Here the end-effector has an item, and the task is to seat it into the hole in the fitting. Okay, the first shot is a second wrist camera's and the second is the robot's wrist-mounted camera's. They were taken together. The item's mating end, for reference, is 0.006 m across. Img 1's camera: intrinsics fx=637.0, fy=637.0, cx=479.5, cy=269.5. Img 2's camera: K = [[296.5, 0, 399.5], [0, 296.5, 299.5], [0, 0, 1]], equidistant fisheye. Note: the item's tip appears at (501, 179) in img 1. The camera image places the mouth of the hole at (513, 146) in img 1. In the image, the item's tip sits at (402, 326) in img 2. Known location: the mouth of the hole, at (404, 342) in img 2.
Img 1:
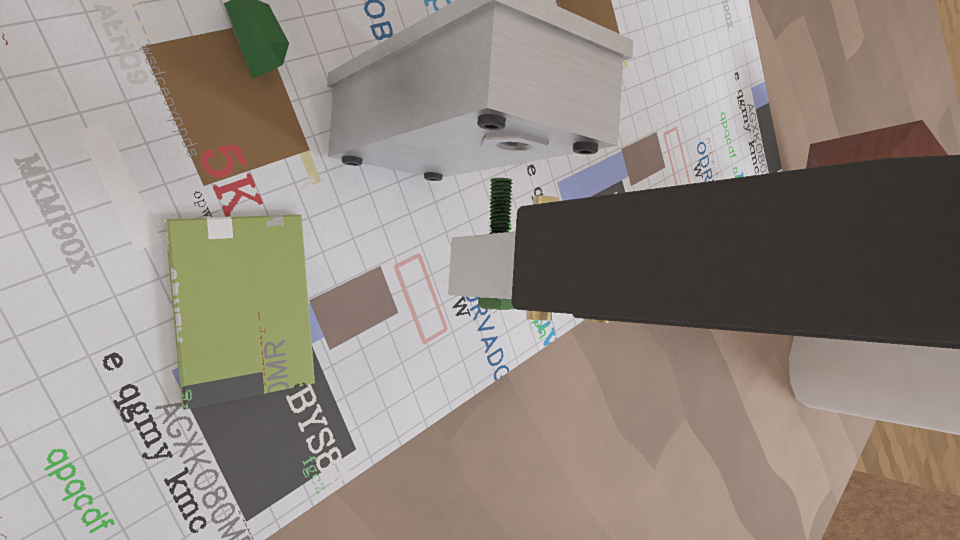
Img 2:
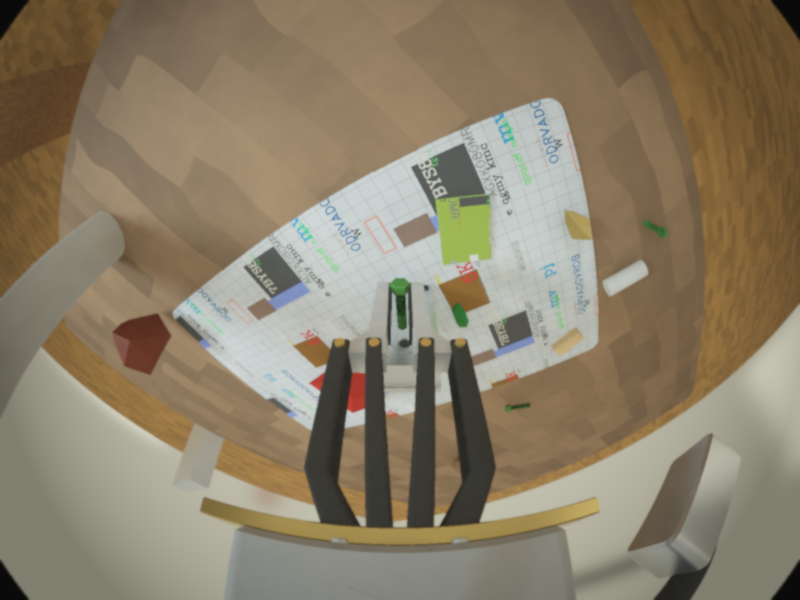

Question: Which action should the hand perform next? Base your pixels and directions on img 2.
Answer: Tilt the item's back end 3° to the right, pivoting on its tip. Shift the item 1.5 mm to the right and 5.9 mm toward the viewer. Then push it straight in.
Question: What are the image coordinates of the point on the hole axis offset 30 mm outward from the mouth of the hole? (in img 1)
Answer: (505, 267)
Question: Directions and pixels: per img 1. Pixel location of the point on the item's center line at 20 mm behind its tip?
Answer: (499, 257)
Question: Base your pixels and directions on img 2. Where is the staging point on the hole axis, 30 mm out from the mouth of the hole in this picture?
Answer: (405, 304)
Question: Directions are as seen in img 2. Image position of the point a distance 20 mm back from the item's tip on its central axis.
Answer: (400, 301)
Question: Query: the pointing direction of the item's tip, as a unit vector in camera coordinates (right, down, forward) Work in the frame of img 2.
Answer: [0.05, 0.78, 0.62]
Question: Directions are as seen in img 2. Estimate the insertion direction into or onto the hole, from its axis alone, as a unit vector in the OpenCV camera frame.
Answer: [0.00, 0.78, 0.62]
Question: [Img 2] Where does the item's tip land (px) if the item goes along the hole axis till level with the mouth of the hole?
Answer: (402, 335)
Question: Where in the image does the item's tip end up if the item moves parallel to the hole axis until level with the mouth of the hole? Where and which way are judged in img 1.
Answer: (503, 150)
